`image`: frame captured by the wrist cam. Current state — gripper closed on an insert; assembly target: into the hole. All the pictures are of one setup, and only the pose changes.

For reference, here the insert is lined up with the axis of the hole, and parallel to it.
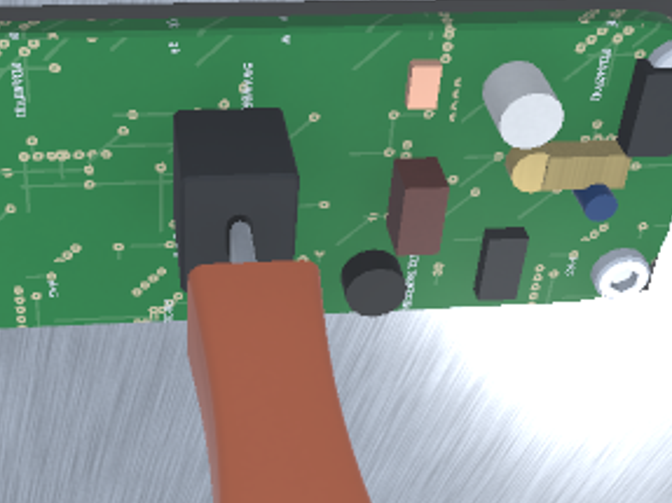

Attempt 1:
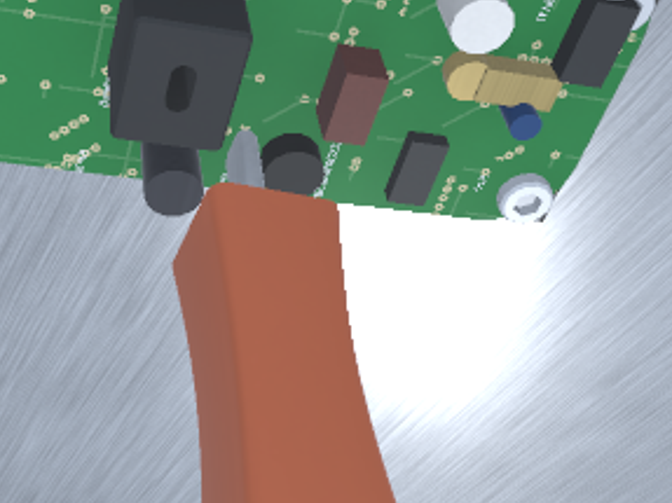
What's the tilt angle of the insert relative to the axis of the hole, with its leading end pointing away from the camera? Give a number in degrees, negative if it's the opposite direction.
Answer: -7
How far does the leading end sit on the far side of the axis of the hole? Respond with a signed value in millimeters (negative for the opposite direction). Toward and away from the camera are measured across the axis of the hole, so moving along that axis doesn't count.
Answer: 1
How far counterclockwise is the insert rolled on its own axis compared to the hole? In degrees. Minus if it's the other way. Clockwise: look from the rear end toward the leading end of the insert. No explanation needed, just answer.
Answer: -5
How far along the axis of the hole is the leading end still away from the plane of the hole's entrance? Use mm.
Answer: 9 mm

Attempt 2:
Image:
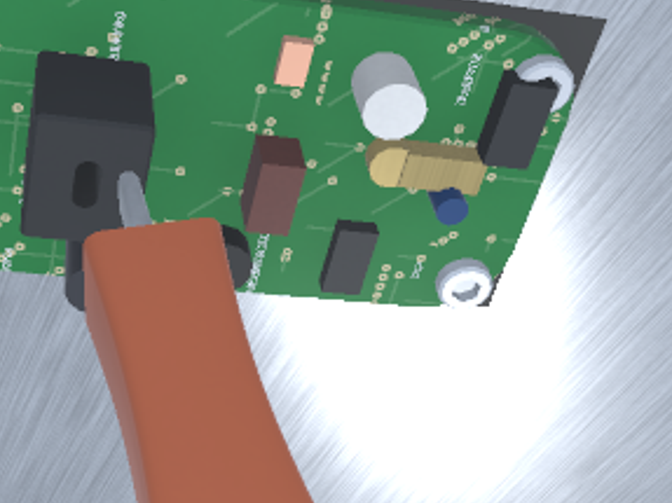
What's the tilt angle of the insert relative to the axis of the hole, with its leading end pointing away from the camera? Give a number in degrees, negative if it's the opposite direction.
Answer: -7
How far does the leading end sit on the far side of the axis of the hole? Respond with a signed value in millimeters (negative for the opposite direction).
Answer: -2
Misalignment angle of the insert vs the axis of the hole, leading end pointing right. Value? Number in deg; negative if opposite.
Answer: -9
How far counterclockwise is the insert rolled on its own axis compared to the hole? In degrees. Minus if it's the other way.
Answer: 9
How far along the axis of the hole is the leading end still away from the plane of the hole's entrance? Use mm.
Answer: 4 mm

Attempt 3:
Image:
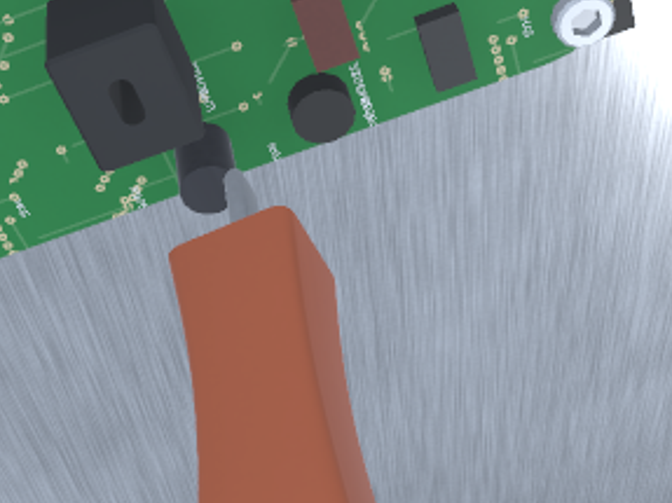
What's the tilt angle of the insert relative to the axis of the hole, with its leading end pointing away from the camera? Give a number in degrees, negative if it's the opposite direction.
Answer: -5
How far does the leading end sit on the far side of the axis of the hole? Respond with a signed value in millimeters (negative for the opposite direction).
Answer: 5
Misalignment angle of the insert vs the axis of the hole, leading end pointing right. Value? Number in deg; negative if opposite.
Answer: 1
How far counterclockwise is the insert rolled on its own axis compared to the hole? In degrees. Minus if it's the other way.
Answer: 6
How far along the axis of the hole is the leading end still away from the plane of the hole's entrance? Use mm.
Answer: 9 mm

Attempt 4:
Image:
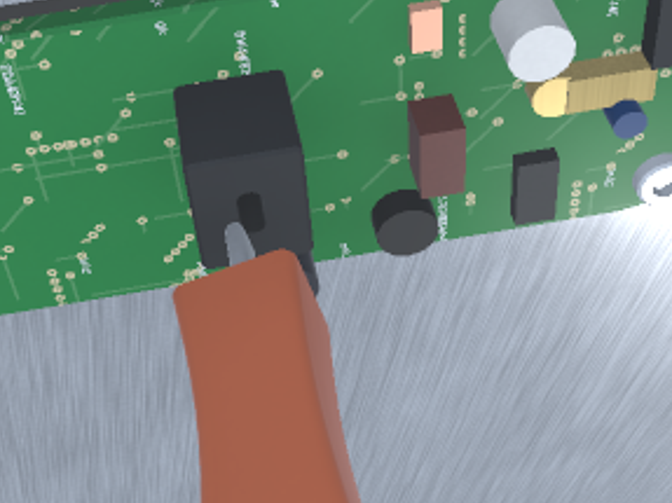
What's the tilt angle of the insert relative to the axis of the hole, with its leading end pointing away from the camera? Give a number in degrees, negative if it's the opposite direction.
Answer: 7
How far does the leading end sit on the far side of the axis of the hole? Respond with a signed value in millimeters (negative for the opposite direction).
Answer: 3
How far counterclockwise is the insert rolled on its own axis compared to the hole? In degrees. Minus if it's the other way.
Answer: 13
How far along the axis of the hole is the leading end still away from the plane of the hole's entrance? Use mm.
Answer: 0 mm

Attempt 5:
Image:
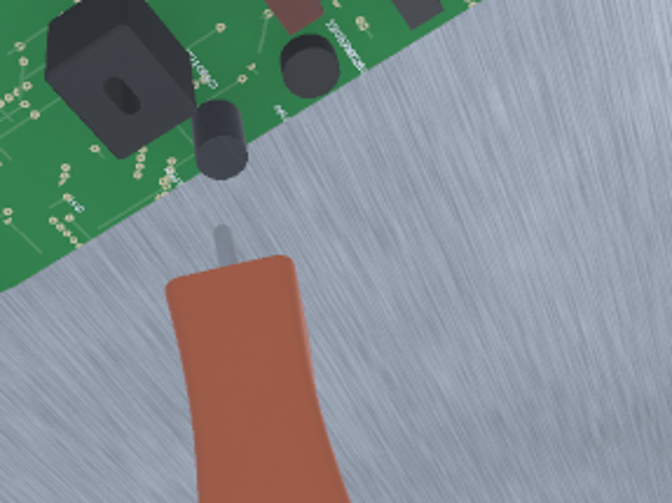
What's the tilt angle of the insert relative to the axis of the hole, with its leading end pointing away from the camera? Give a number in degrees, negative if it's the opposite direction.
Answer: 0
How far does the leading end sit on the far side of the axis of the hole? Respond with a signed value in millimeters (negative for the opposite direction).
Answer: 3
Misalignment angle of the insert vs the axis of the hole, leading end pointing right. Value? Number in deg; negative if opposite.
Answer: -2
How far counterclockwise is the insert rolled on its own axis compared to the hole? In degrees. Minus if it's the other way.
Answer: -23
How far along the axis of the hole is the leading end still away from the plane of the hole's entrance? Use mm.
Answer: 25 mm

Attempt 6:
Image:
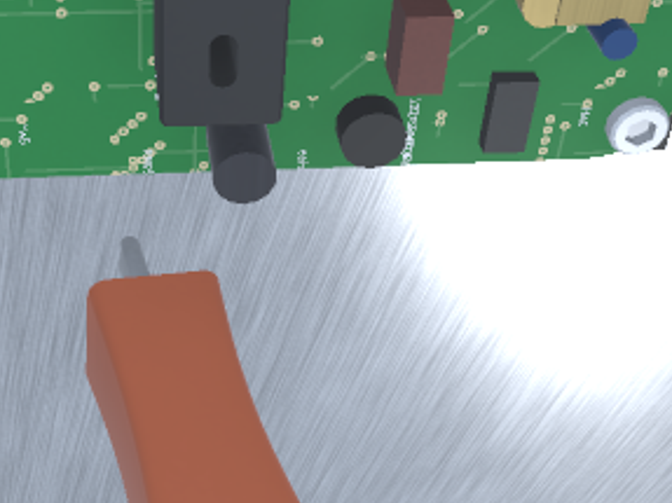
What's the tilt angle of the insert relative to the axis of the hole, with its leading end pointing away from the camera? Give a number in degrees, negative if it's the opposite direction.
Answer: 2
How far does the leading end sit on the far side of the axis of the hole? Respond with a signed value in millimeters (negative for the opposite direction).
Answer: 20
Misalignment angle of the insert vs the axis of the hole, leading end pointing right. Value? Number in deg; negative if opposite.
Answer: -9
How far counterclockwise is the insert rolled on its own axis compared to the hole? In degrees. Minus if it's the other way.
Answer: -3
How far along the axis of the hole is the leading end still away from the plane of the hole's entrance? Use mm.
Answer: 3 mm

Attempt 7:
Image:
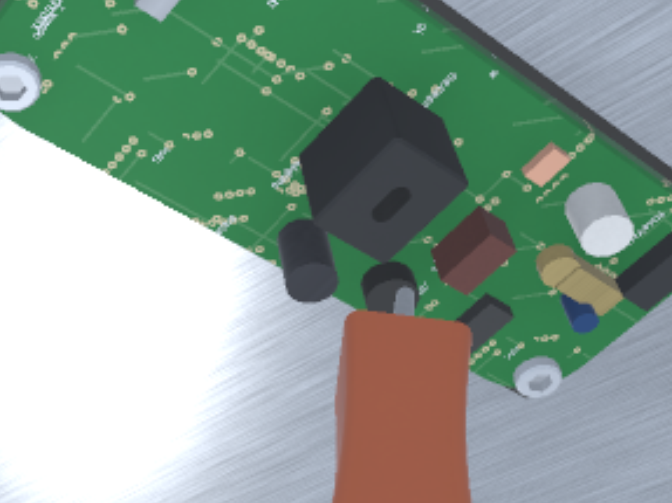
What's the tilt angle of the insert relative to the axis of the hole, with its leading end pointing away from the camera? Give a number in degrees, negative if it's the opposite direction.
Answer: 14
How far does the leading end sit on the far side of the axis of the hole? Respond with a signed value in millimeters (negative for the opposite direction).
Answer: 1
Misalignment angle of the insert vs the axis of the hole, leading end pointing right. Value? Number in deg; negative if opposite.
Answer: 10
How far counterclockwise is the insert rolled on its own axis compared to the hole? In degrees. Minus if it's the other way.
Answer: 35
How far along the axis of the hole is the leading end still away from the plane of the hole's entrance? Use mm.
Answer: 15 mm
